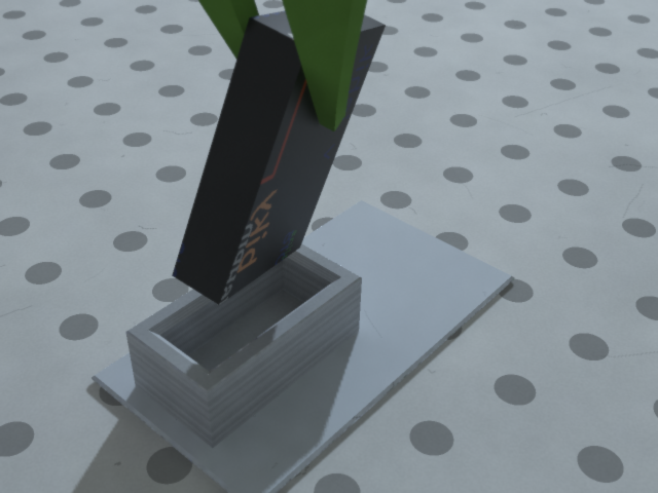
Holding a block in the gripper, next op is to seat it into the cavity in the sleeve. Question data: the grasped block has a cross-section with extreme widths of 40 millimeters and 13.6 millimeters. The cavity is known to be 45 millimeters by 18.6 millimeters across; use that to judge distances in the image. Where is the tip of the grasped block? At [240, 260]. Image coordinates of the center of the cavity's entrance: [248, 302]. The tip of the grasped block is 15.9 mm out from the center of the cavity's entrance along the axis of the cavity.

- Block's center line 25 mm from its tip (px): [270, 175]
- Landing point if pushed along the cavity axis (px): [243, 308]
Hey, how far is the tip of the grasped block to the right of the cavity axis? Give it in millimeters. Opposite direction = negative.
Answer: -1.5
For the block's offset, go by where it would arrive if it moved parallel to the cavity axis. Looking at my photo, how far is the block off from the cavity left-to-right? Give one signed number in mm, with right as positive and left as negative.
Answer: -1.5 mm
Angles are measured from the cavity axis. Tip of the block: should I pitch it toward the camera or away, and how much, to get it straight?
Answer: Away, 5°
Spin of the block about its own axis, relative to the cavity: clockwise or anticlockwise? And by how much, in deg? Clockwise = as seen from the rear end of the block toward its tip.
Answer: Anticlockwise, 13°
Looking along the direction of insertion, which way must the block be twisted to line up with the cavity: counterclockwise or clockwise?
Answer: clockwise
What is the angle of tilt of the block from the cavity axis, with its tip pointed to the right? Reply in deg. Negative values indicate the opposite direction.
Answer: -19
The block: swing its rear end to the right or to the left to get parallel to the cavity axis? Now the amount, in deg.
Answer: Left, 19°
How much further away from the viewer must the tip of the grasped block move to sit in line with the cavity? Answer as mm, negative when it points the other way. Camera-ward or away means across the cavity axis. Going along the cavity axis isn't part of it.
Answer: +2.1
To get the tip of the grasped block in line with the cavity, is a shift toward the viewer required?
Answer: No
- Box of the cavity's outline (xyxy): [159, 249, 331, 365]
